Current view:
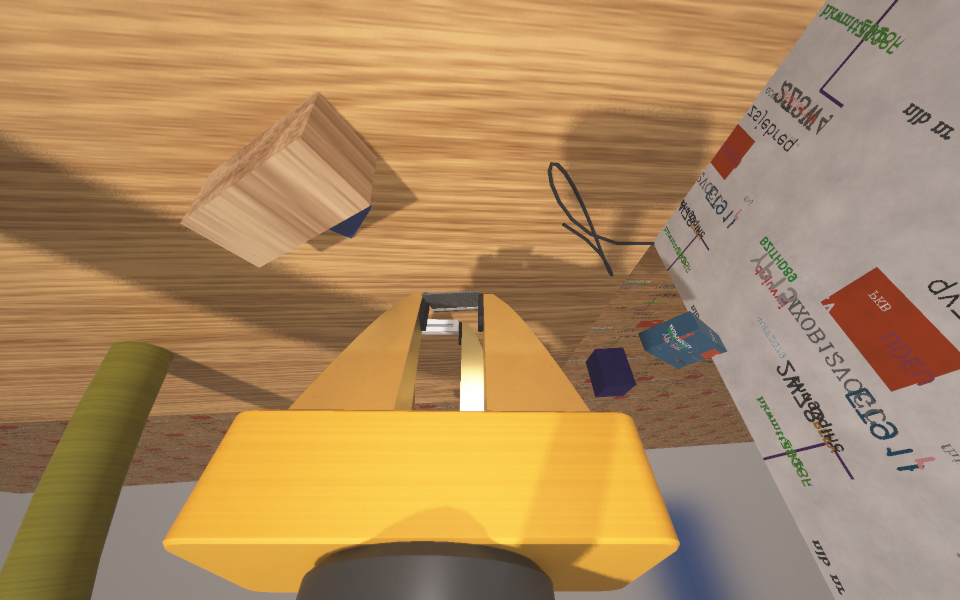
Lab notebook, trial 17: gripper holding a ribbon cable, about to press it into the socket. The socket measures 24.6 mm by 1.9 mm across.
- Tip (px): [456, 310]
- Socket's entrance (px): [436, 325]
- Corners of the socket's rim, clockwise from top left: [419, 323], [453, 324], [453, 326], [419, 326]
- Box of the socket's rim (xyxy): [419, 323, 453, 326]
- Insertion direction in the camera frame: [-0.02, 0.20, 0.98]
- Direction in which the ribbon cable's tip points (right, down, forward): [-0.01, 0.20, 0.98]

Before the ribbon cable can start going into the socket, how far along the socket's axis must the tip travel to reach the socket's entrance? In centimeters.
Can't tell exactly from nearly end-on: roughly 4.8 to 7.4 cm. A look from the side would settle it.
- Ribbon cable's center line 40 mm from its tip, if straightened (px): [451, 295]
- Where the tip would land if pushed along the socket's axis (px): [460, 324]

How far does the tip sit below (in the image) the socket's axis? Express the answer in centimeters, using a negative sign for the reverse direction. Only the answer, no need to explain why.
0.0

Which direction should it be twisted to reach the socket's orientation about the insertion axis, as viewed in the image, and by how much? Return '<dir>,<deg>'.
clockwise,3

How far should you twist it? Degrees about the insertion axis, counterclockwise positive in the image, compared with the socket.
-3

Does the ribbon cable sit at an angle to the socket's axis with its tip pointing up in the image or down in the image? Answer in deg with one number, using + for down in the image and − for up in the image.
0
